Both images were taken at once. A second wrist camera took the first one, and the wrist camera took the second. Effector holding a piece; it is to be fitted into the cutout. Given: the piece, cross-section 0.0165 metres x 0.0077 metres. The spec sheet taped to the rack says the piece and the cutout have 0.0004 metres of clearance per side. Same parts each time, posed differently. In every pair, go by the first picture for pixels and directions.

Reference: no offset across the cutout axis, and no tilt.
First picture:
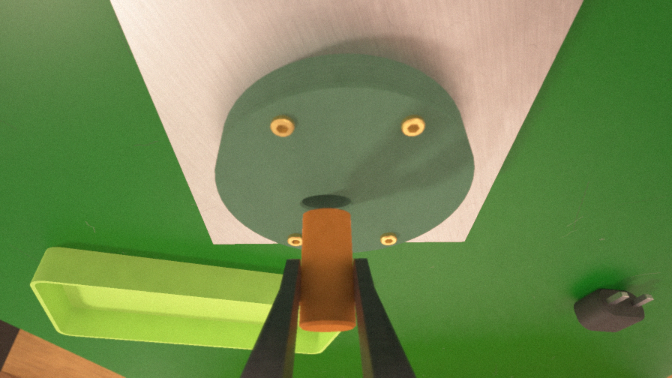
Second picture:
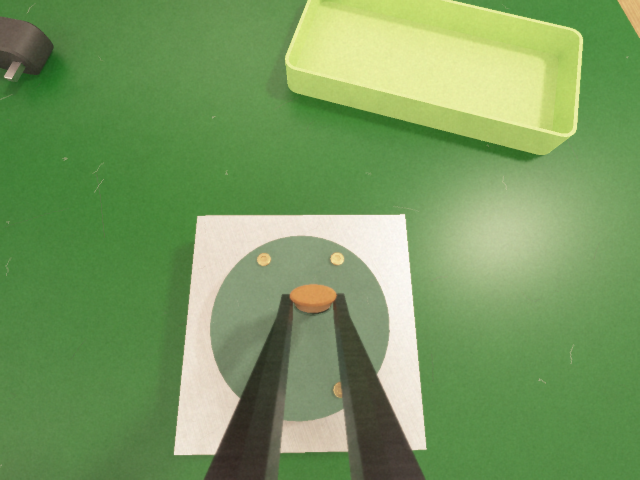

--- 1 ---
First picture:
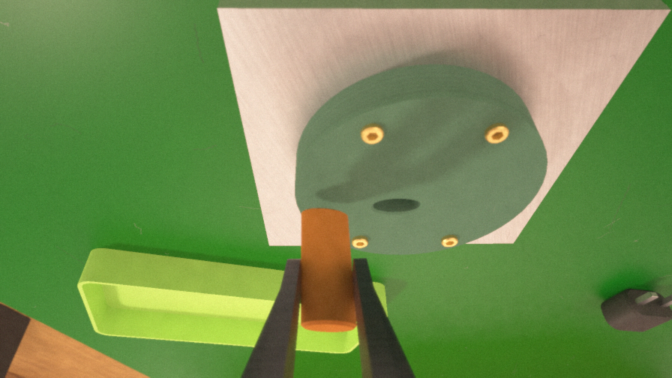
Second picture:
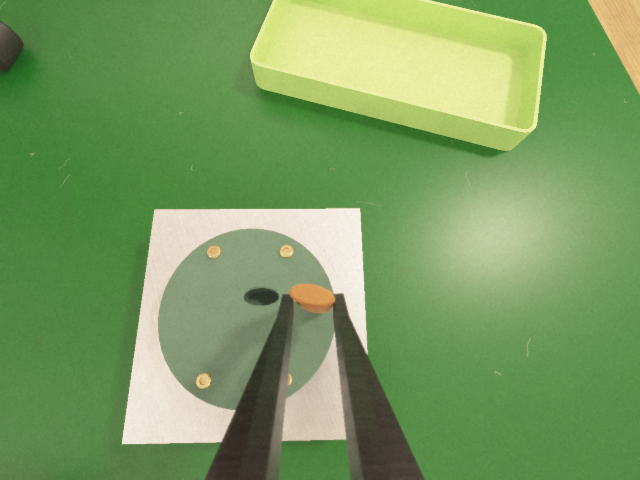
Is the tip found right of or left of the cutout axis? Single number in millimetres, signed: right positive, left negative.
-25.8
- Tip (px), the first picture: (324, 213)

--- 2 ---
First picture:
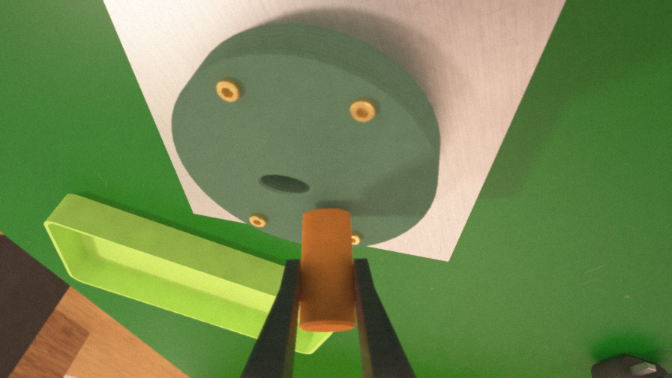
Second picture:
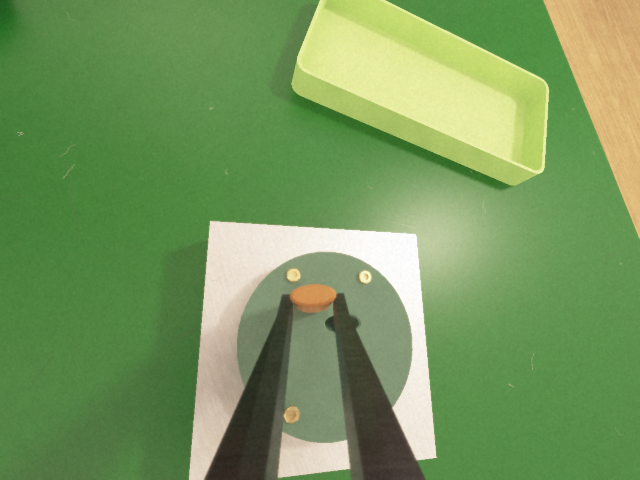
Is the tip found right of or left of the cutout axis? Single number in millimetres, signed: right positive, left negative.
16.7
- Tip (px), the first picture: (326, 213)

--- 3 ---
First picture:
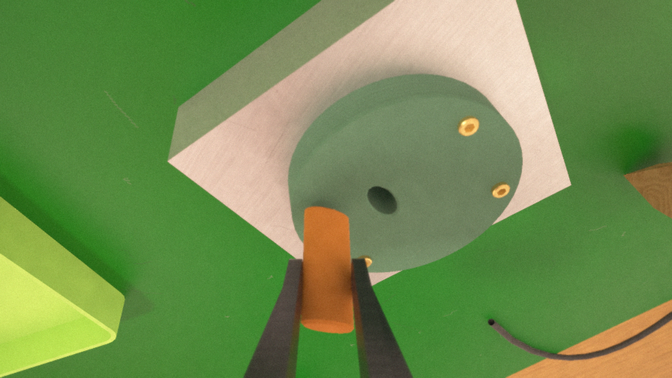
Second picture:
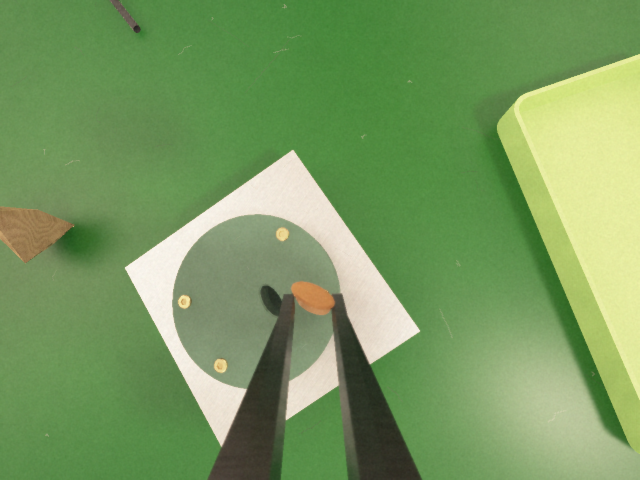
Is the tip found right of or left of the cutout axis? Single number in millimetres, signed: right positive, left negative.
-20.2
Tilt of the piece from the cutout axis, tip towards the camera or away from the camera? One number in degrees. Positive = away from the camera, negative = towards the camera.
-7
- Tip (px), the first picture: (327, 213)

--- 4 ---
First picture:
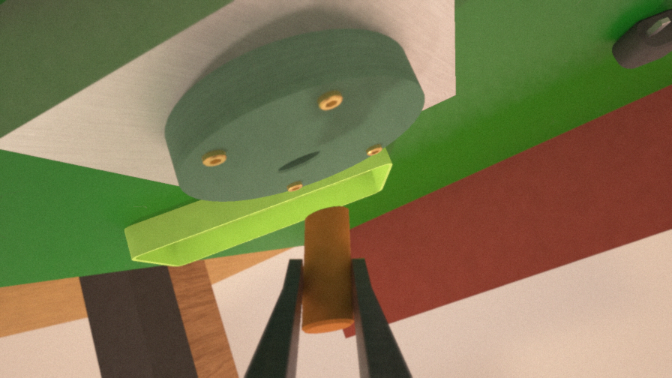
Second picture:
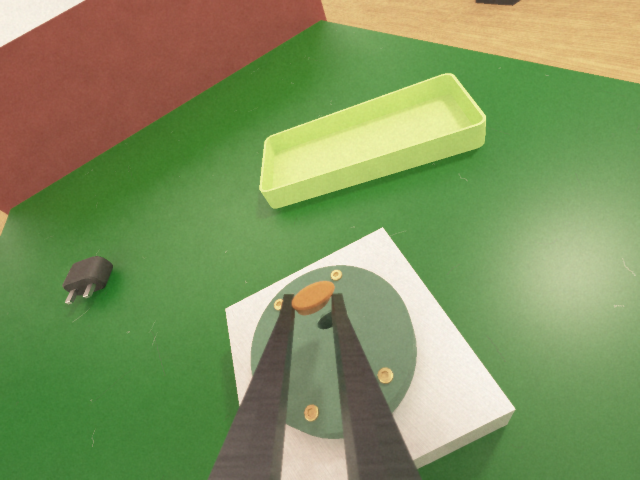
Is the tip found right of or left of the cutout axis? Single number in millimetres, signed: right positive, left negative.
2.5
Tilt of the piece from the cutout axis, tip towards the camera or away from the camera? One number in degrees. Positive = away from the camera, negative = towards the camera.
26
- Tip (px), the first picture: (326, 213)
